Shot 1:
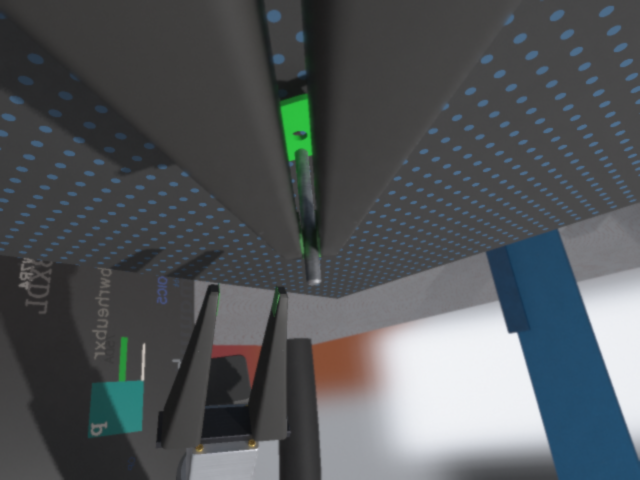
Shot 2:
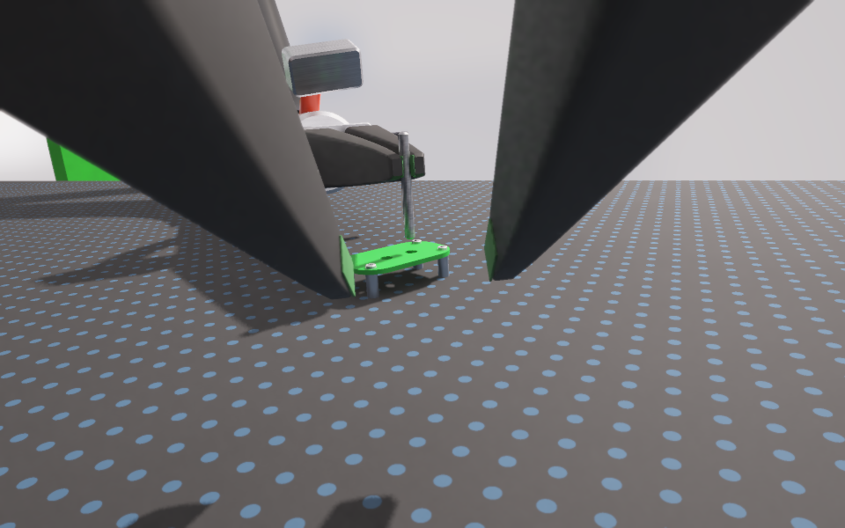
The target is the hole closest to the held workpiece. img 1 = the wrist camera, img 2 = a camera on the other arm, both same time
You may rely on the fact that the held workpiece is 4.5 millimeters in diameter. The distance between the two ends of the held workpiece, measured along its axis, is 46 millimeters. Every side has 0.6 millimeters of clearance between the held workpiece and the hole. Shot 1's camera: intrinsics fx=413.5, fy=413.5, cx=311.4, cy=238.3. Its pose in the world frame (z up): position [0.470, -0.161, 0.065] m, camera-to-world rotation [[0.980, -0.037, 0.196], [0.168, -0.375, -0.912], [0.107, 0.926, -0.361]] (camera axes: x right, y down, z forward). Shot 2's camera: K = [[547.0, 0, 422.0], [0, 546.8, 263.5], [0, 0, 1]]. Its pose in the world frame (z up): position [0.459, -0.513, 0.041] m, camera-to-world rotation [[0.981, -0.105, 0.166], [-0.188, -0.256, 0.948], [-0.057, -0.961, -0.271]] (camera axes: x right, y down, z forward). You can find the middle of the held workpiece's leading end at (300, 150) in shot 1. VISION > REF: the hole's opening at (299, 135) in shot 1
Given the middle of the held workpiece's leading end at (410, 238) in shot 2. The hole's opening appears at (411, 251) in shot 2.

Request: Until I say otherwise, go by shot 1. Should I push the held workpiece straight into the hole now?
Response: Yes. It's lined up and straight, so push it straight in.
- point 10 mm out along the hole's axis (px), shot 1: (302, 160)
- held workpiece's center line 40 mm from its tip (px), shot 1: (312, 264)
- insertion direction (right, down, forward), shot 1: [-0.11, -0.93, 0.36]
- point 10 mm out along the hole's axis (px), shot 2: (409, 229)
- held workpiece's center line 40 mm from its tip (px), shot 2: (403, 147)
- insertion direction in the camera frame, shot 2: [0.06, 0.96, 0.27]
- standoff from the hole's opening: 6.1 mm
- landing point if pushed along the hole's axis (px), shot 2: (411, 251)
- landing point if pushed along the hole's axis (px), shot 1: (299, 135)
